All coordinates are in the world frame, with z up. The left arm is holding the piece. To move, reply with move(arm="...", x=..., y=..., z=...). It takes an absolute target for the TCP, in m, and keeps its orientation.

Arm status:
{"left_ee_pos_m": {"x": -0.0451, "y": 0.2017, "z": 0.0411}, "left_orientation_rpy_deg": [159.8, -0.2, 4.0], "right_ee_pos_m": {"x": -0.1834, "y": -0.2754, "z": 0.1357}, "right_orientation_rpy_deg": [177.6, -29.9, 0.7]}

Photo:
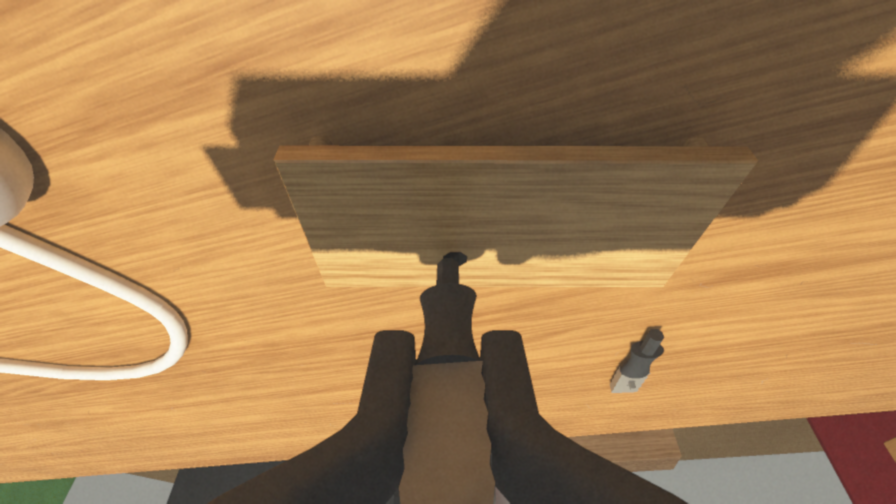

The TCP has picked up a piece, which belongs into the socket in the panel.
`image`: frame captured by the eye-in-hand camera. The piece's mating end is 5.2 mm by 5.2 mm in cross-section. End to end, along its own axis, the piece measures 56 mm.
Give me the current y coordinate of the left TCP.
0.2017

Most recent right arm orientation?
[177.6, -29.9, 0.7]
